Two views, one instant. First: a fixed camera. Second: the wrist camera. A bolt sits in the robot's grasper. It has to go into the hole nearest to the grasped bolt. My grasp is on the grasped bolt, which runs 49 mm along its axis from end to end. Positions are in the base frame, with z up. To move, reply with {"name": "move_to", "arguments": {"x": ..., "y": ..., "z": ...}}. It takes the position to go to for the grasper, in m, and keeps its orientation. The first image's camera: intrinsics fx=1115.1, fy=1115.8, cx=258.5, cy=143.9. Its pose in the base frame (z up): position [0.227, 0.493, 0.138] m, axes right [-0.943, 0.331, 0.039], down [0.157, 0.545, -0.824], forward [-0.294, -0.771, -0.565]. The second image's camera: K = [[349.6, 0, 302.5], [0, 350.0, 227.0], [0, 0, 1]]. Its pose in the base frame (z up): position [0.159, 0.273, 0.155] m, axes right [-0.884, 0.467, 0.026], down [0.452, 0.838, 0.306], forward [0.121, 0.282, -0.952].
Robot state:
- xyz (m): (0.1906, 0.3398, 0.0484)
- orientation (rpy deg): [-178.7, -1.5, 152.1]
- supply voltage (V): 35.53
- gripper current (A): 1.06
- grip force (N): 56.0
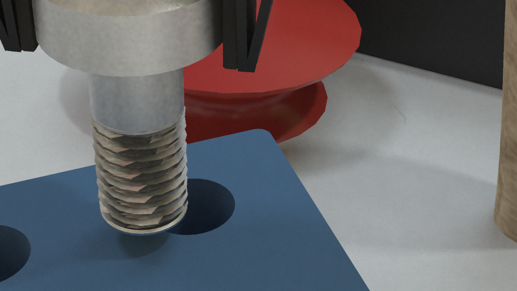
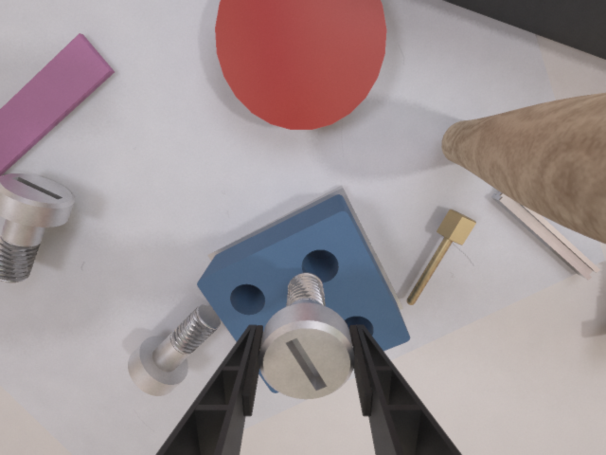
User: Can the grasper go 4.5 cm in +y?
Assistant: {"name": "move_to", "arguments": {"x": 0.1906, "y": 0.3848, "z": 0.0484}}
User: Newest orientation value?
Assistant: [-178.7, -1.5, 152.1]
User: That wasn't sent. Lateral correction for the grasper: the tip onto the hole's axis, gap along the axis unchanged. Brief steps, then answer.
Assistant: Now at (0.1906, 0.3398, 0.0484)
Move by (-0.0094, -0.0042, 0.0007)
x: 0.1906 - 0.0094 = 0.1812
y: 0.3398 - 0.0042 = 0.3356
z: 0.0484 + 0.0007 = 0.0491
Answer: {"name": "move_to", "arguments": {"x": 0.1812, "y": 0.3356, "z": 0.0491}}
